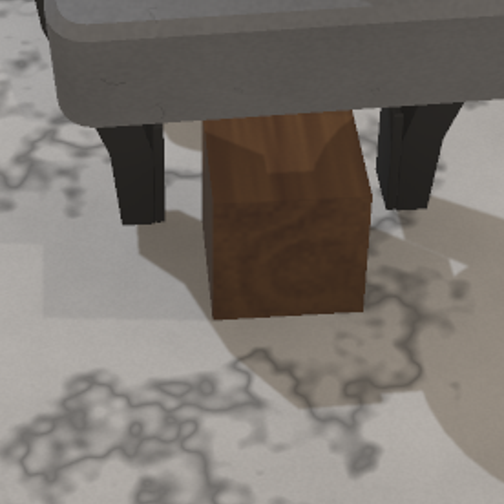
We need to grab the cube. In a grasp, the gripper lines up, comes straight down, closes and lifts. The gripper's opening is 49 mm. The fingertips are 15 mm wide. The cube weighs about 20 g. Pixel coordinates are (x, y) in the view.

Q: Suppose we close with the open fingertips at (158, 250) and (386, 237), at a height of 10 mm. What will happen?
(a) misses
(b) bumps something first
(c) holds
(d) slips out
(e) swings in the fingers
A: c
